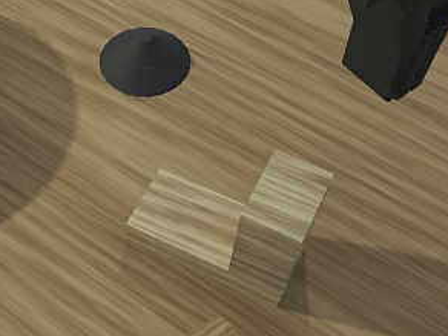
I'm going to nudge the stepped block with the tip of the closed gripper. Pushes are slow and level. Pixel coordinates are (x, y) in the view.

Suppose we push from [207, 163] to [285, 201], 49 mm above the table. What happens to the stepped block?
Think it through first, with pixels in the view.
In the view, it goes mostly right.
The center of mass is at [248, 230]. Projected to the push's height, it's at [253, 210].
The push's line passes above the center of mass.
Pushing right, above the center of mass, turns it clockwise.
Answer: It slides, and turns clockwise by about 30° (seen from above).
